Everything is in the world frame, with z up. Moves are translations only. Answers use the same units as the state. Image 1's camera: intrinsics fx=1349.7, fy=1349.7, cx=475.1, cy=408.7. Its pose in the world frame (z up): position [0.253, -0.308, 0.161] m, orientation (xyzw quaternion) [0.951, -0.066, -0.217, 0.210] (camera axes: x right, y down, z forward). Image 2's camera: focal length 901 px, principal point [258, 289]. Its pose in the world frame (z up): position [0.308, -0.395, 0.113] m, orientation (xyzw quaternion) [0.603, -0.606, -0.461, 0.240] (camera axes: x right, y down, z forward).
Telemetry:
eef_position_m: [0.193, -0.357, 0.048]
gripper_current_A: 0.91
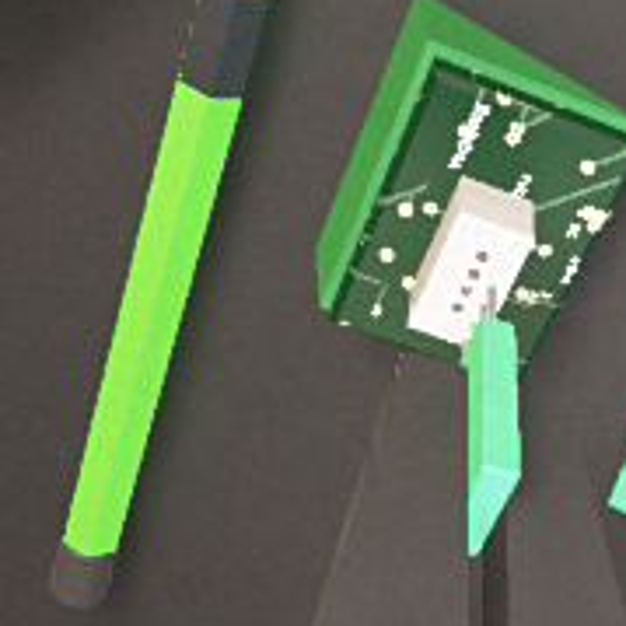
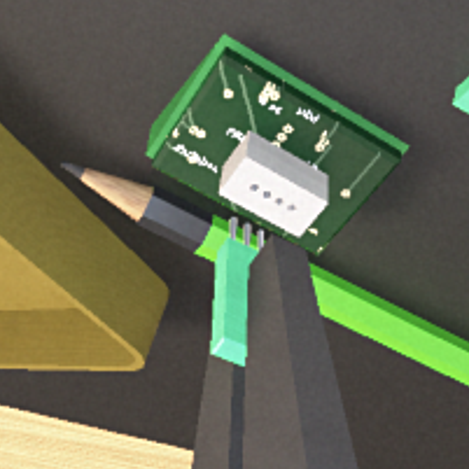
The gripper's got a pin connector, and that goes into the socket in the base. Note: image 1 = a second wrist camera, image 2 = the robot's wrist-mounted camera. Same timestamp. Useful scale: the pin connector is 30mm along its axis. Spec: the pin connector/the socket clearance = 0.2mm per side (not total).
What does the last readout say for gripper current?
0.91 A
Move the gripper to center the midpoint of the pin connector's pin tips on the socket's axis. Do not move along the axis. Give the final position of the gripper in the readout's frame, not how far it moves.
[0.191, -0.359, 0.048]
